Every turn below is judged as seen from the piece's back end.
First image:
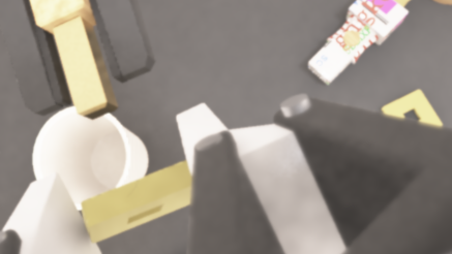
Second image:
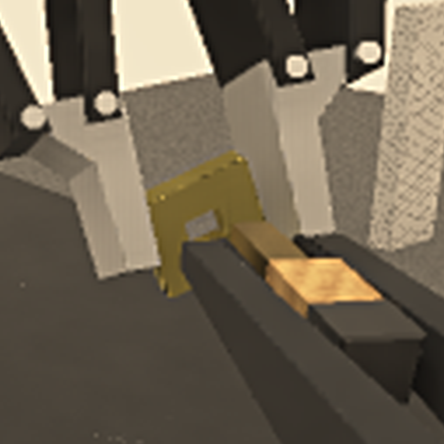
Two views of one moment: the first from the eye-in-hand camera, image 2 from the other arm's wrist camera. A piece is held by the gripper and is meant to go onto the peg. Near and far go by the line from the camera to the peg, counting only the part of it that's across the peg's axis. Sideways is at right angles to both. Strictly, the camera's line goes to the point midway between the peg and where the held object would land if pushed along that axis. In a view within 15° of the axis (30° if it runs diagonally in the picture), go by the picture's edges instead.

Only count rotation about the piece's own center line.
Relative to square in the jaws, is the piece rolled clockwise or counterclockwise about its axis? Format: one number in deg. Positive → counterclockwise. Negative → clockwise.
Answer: -17
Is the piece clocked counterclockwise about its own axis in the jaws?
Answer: No
